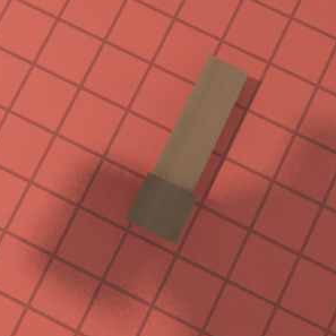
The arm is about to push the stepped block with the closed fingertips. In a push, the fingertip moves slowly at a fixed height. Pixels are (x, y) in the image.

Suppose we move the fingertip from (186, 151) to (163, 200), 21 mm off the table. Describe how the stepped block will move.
It slides along with almost no turn.

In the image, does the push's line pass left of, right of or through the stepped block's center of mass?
Through it

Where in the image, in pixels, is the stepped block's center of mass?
(178, 170)

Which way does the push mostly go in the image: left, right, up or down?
down
